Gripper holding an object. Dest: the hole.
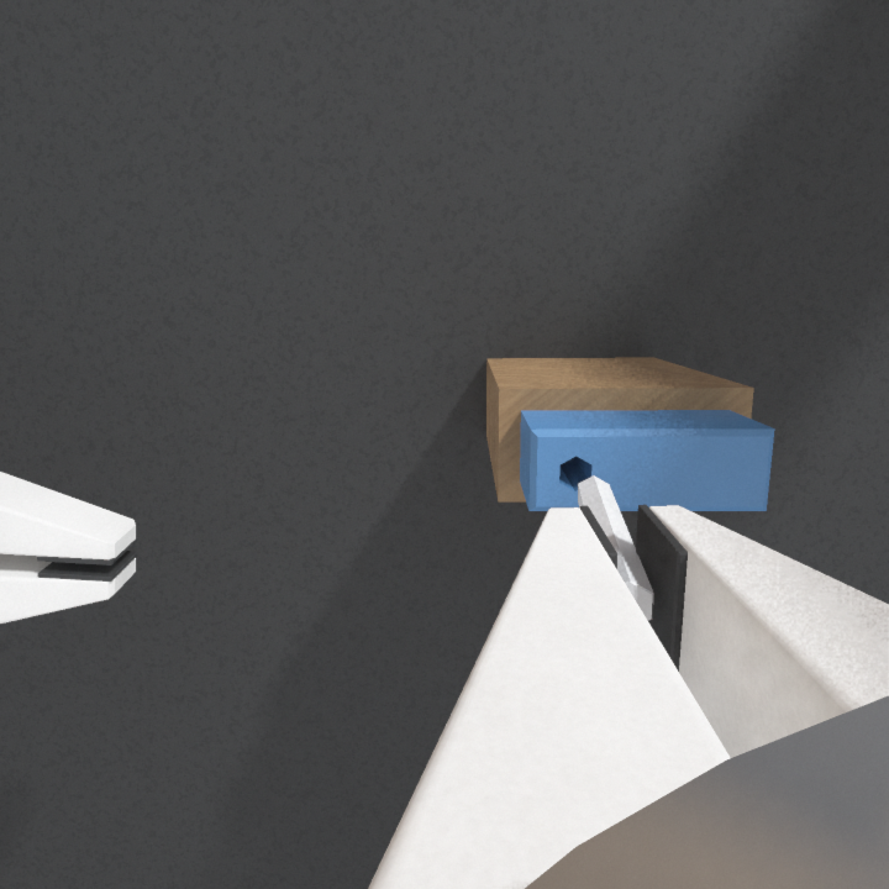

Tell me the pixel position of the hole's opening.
(575, 473)
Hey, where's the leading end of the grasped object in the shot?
(593, 492)
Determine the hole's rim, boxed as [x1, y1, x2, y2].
[559, 457, 591, 490]
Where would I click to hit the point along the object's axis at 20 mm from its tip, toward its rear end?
(603, 523)
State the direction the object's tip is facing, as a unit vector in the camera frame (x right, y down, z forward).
[0.12, -0.22, 0.97]
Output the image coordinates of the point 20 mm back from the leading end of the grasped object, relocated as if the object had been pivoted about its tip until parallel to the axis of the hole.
(613, 522)
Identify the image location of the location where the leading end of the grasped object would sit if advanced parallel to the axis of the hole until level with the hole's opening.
(580, 474)
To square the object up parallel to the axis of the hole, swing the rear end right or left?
Right
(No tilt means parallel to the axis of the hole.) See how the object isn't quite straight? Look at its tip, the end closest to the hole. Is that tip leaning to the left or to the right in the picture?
Right
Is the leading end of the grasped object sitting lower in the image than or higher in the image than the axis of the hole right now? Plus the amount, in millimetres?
0.0 mm
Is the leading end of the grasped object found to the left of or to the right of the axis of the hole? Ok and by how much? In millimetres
1.3 mm right
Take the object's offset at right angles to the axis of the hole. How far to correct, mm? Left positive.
1.3 mm
